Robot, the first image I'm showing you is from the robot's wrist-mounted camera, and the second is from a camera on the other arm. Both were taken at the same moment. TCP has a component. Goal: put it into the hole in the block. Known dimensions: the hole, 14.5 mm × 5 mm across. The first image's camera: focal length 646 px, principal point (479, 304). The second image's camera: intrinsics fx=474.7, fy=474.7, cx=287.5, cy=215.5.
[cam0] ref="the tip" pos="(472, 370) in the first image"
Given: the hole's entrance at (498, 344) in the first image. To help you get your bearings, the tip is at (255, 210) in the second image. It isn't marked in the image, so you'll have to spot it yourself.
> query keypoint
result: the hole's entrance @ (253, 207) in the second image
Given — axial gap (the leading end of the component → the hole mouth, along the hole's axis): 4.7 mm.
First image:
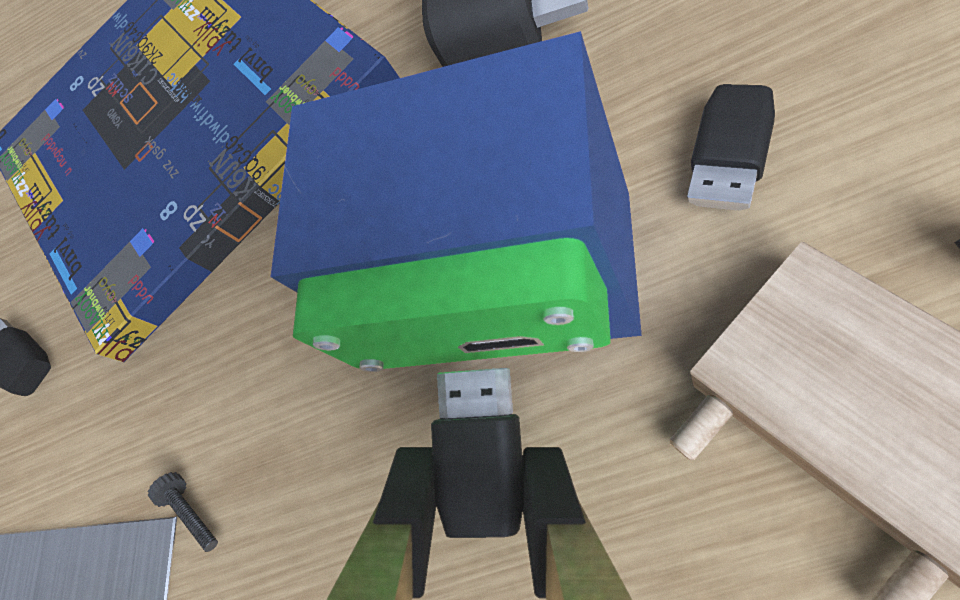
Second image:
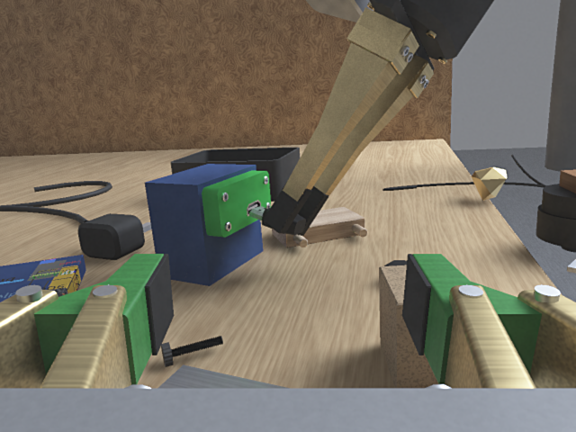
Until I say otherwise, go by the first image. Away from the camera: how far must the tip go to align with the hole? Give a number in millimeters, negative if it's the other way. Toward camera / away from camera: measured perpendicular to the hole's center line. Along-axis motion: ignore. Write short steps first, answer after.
The first image: tip at (472, 370), hole at (498, 344)
The second image: tip at (255, 210), hole at (253, 207)
Let g be the gap along the axis, d the offset away from the first image's camera, and s the offset to the right in the first image
s ≈ -5.1 mm
In the first image it looks 5.0 mm out along the axis: 0.96 g + 0.29 d + 0.01 s = 5.0
In the second image it looks 1.9 mm across the axis (down is positive): 1.0 d + 0.05 s = 1.9
Solving: g = 4.6 mm, d = 2.2 mm
Final answer: -2.2
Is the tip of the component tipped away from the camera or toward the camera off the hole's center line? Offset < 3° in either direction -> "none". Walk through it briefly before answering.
If it were straight, the component would be seen about 75° from end-on
It's seen about 89° from end-on
Its tail end leans 89 - 75 = 14° away from the camera, so its tip points toward the camera
Final answer: toward
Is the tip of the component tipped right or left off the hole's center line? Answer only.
left
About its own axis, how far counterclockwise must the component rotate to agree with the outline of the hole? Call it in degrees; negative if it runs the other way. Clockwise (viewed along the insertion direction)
7
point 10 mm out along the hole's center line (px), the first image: (498, 395)
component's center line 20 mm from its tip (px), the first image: (479, 475)
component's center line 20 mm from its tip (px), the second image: (284, 221)
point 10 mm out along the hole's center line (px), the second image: (268, 208)
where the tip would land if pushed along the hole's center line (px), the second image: (249, 210)
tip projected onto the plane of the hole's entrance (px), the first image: (472, 347)
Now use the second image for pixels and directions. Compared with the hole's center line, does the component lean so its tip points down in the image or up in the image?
up
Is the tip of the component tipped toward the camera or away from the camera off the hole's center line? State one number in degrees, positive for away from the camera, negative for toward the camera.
-4
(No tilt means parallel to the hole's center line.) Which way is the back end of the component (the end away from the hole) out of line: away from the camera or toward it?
Away from the camera
